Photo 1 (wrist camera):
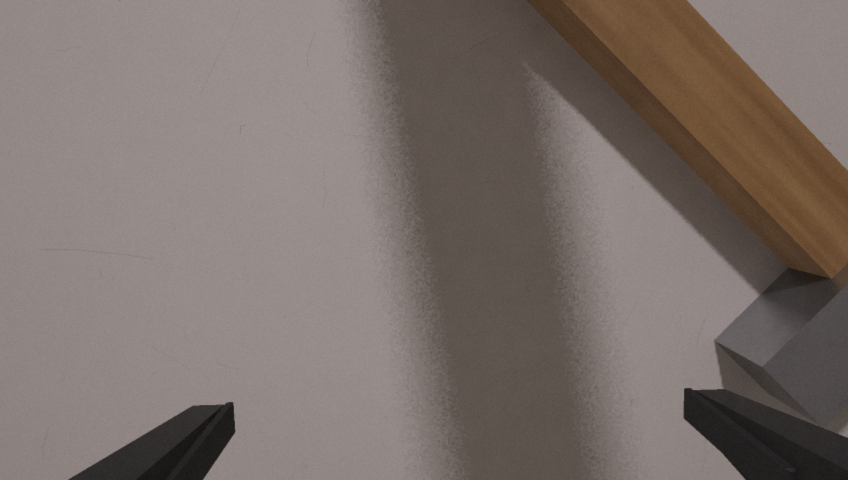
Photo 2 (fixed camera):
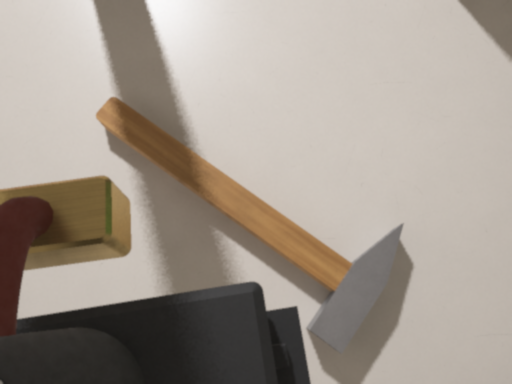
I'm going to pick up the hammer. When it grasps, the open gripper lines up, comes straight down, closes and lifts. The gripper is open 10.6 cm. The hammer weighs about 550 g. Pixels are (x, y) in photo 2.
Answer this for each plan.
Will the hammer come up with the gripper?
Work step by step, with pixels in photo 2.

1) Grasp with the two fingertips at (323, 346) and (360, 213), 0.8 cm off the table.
Way in: clear.
The fingers overlap it by 1.9 cm from their tips.
Width at the pads: 6.6 cm
Once gripped, the pads press on it about 15° from head-on.
Weight: about 550 g
Center of mass: (335, 278), 1.0 cm horizontally from the middle of where it's gripped
The pads can hold that.
Answer: Yes.
